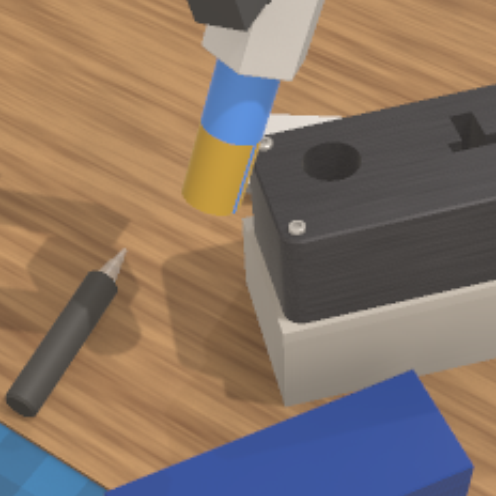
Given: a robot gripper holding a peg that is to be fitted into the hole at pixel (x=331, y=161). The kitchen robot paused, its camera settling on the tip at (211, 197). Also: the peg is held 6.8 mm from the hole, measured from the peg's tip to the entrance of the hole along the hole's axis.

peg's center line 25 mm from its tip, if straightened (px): (202, 125)
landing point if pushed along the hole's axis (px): (213, 215)
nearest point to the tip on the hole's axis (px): (331, 142)
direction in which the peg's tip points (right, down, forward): [-0.24, 0.67, 0.70]

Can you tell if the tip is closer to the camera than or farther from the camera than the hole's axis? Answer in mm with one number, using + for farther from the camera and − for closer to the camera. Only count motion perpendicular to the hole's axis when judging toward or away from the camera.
-19.5
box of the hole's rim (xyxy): [301, 142, 361, 181]

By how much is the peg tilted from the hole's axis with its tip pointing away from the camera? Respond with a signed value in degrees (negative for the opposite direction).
-8

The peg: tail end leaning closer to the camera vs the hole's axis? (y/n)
no
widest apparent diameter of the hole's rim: 60 px
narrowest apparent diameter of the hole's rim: 39 px
